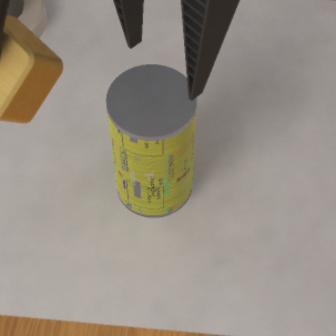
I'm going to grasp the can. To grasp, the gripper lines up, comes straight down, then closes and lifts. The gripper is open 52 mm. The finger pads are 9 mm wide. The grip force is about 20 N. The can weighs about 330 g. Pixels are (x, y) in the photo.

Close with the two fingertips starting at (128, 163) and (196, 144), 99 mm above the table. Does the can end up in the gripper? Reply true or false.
false
